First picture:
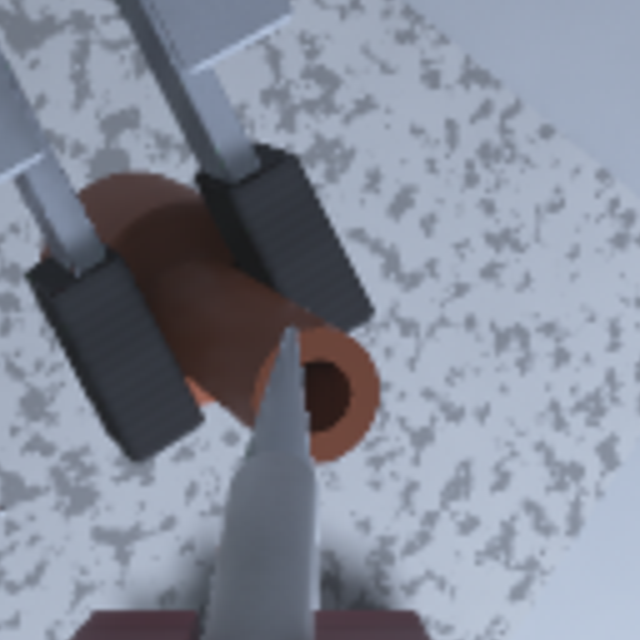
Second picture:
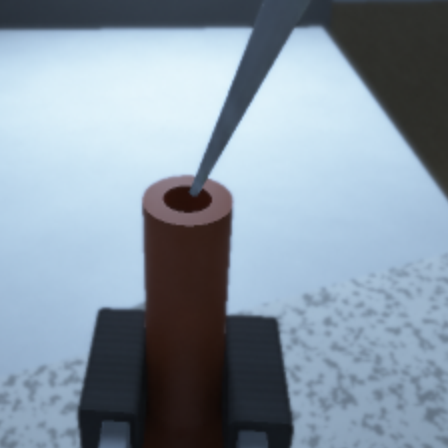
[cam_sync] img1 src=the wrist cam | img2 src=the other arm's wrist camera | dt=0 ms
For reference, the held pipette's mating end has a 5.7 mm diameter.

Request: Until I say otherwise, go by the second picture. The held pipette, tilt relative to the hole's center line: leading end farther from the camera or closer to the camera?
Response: farther
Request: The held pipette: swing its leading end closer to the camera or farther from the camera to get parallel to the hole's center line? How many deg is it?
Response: closer, 5.7°
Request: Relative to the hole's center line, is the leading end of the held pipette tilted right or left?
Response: left
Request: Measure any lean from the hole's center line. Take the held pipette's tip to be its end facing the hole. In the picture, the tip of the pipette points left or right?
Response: left
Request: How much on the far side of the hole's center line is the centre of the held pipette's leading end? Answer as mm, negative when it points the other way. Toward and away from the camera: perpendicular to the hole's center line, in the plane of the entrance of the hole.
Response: -9.2
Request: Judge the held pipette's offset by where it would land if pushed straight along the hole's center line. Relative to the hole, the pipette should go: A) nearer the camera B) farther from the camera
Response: B
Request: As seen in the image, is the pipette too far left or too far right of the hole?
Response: Too far right
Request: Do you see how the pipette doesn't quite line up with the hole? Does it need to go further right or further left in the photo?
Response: It needs to go further left.
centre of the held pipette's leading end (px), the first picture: x=290, y=332
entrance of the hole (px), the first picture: x=317, y=396
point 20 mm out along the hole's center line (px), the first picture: x=393, y=450
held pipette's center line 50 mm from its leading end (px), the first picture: x=268, y=548
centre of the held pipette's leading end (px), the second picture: x=193, y=192
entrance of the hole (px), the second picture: x=187, y=198
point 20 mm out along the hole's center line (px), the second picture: x=189, y=64
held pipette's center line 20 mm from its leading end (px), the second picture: x=261, y=51
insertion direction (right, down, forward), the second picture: [0.03, 0.88, 0.48]
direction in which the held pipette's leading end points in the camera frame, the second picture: [-0.30, 0.77, 0.56]
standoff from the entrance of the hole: 6.9 mm
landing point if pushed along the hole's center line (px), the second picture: x=192, y=238
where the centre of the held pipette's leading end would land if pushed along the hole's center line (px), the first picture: x=268, y=317
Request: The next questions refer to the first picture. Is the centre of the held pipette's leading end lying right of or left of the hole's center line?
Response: left
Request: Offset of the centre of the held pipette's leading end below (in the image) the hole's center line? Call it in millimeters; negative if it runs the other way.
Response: -7.8
